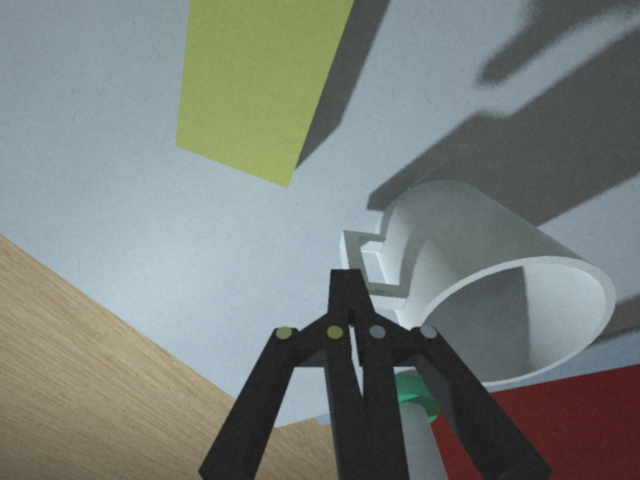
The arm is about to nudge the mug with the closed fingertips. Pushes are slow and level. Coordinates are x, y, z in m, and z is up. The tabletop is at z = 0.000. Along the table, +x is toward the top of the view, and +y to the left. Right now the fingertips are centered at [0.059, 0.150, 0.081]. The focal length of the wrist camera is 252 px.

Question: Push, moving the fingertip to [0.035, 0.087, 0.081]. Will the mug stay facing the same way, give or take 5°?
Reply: Yes.
